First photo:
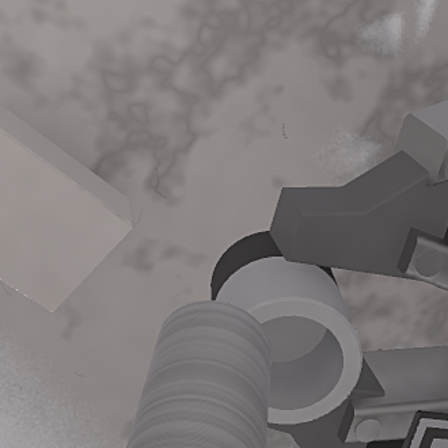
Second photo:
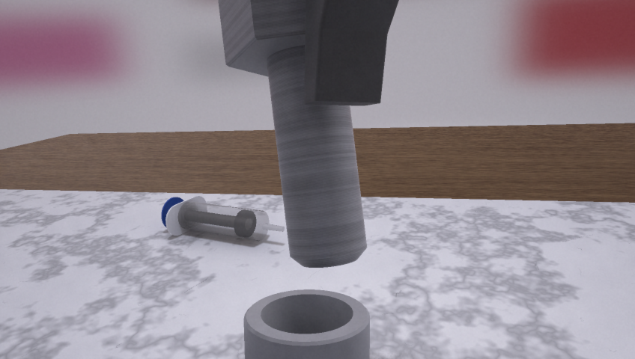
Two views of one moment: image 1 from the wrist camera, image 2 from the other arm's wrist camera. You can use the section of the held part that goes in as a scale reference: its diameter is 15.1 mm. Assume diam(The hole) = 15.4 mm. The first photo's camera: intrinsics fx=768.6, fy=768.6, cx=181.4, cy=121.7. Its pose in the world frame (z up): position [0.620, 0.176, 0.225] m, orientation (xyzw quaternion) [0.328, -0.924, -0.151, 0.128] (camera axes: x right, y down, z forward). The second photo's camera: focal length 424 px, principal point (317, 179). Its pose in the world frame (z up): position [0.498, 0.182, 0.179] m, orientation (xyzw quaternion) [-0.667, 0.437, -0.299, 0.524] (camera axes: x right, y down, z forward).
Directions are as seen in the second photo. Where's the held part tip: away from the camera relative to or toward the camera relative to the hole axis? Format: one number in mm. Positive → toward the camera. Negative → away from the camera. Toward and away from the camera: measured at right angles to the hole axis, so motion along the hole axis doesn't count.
-12.1

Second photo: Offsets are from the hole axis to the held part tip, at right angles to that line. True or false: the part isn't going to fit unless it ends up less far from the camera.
True
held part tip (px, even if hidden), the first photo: (215, 340)
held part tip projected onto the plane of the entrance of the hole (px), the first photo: (214, 320)
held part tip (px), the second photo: (329, 261)
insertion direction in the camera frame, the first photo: [0.00, -0.28, 0.96]
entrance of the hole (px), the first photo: (289, 363)
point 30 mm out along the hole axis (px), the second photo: (305, 131)
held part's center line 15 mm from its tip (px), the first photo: (201, 420)

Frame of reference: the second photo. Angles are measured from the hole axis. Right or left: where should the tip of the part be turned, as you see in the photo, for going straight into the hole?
left

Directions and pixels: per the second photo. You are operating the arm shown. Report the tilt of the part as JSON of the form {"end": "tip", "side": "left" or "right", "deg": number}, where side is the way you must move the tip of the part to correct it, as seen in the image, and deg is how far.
{"end": "tip", "side": "left", "deg": 7}

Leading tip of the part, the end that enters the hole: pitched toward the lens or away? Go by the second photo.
Toward the lens
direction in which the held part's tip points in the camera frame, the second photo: [0.12, 0.99, 0.00]
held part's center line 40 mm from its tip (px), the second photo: (305, 56)
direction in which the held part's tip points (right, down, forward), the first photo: [0.15, -0.36, 0.92]
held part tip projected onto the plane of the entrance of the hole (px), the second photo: (329, 285)
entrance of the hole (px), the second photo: (307, 311)
